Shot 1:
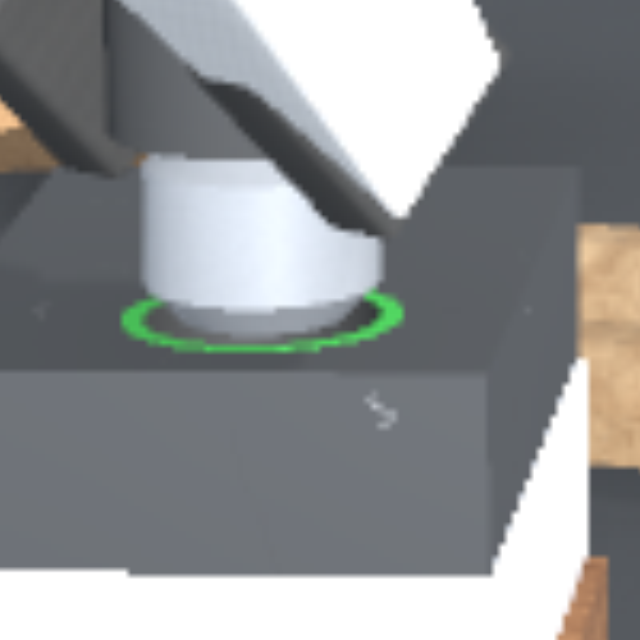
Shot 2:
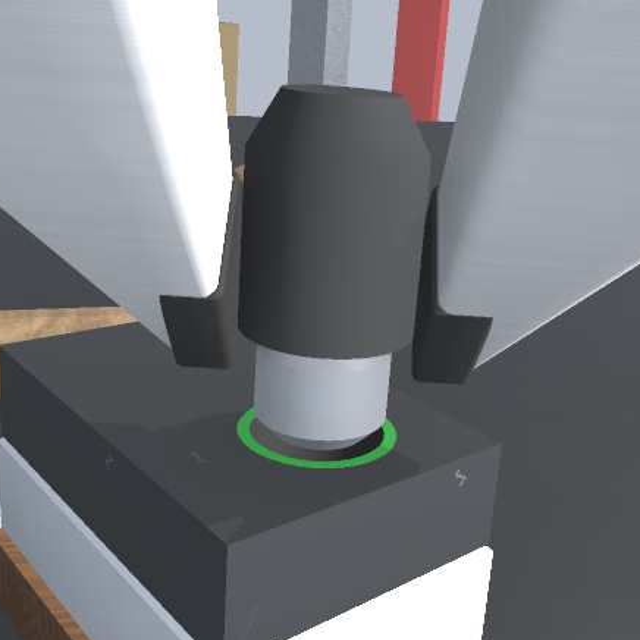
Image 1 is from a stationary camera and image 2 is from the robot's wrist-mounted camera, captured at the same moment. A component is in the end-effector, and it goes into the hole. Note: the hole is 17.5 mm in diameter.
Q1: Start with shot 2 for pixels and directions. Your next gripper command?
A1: It's lined up and straight, so guide it straight in.
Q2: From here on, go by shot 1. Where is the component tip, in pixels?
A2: (263, 314)
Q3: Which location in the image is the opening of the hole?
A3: (262, 316)
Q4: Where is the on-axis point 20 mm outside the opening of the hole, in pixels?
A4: (255, 46)
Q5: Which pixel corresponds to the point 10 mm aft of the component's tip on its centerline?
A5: (260, 180)
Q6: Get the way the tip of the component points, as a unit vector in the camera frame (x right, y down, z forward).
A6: [0.05, 0.95, 0.31]
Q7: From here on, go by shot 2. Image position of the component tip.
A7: (318, 428)
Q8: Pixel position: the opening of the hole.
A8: (317, 429)
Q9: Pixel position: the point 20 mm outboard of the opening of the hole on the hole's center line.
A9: (327, 282)
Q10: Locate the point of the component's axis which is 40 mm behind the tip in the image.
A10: (341, 117)
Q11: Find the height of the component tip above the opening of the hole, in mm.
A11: 0.2 mm
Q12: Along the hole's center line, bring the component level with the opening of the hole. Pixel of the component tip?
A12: (318, 429)
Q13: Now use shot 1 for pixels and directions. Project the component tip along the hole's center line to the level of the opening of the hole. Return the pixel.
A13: (263, 317)
